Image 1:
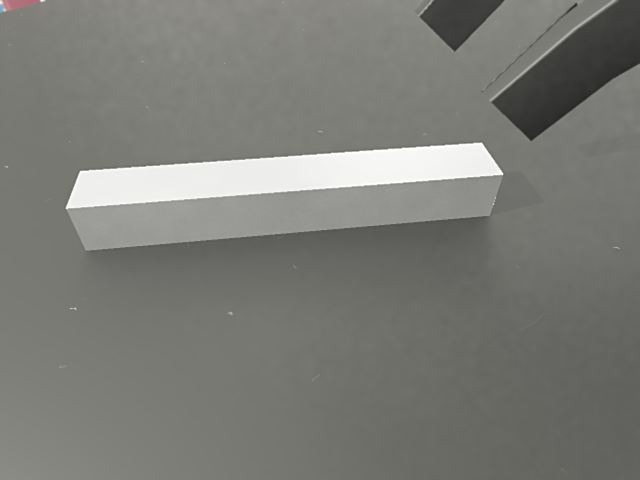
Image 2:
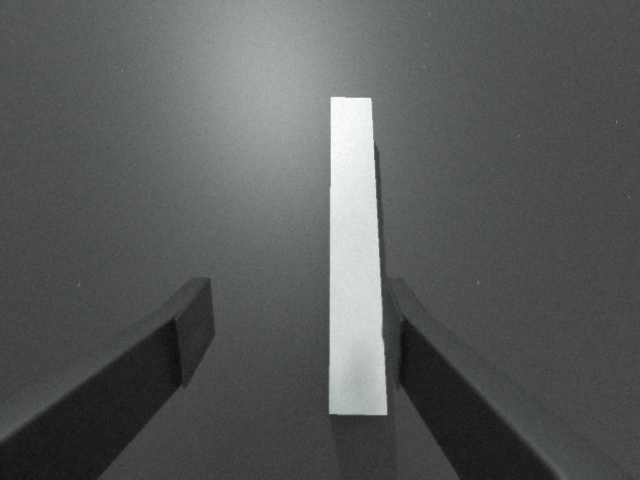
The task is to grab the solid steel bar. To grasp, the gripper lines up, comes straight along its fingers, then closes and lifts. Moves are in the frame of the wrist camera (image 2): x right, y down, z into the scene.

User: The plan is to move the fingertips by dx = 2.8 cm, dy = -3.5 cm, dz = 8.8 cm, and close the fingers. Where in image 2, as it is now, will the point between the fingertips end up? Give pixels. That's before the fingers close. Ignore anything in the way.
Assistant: (353, 220)

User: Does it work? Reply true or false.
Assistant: true

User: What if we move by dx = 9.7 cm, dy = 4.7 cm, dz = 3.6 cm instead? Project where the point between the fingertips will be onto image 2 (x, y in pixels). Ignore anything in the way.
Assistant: (518, 396)

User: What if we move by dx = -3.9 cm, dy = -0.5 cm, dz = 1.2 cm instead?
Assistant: (197, 287)

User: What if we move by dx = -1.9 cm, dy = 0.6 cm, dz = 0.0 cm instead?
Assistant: (242, 322)

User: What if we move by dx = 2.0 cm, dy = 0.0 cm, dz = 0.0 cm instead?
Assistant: (353, 307)
